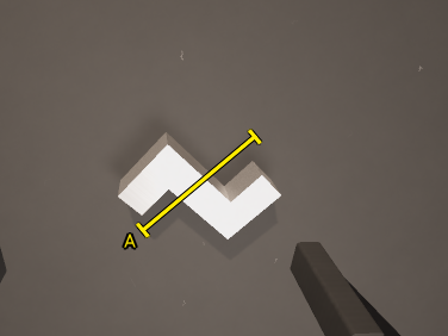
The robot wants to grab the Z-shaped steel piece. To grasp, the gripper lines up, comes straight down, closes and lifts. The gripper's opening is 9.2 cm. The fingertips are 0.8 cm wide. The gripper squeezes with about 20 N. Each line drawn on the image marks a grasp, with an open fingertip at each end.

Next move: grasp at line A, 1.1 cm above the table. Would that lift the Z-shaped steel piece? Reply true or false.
true
